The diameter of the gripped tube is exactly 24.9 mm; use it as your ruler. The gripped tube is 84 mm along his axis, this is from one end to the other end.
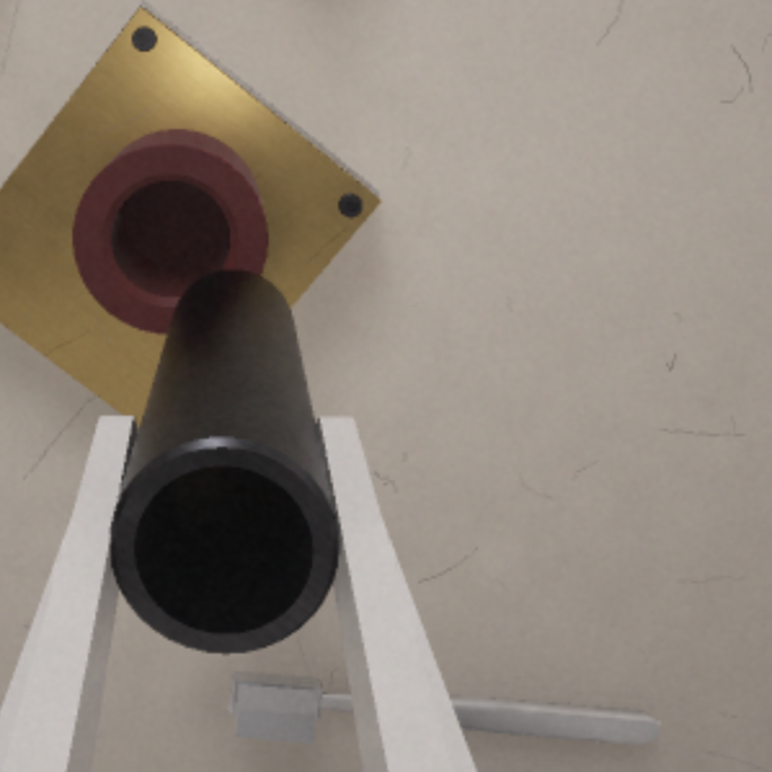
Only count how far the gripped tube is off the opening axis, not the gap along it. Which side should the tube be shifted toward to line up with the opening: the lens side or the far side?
the lens side
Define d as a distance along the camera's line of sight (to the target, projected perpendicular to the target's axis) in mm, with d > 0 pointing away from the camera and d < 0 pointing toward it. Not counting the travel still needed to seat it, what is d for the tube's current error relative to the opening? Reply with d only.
15
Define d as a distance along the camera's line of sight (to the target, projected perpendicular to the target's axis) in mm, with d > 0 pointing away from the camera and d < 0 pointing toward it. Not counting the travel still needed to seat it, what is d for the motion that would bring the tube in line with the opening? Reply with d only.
-15
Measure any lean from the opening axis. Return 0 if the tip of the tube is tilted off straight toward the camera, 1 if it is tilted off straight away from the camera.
1
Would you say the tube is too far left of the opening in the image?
No
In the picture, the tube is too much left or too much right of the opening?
Too much right
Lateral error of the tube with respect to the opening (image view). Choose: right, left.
Right
